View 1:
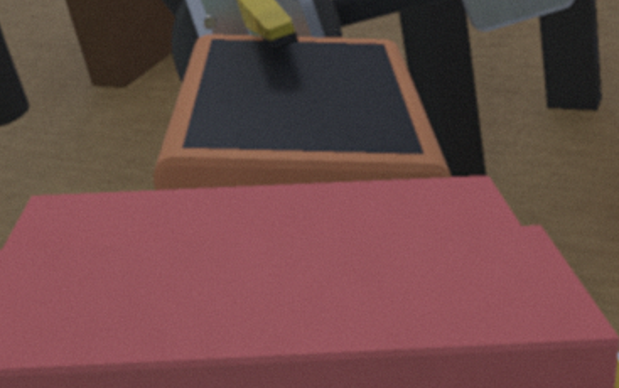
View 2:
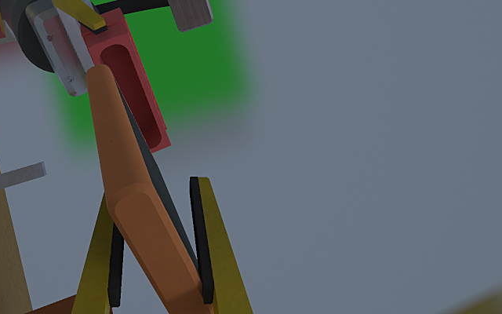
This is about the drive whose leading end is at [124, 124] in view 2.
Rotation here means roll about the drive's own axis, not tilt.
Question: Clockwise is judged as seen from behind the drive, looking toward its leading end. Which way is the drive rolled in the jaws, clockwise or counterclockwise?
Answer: counterclockwise

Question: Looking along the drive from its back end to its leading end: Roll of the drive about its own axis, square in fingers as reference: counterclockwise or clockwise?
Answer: counterclockwise

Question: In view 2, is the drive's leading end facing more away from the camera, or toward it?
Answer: away

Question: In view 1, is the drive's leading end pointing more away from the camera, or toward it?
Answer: toward
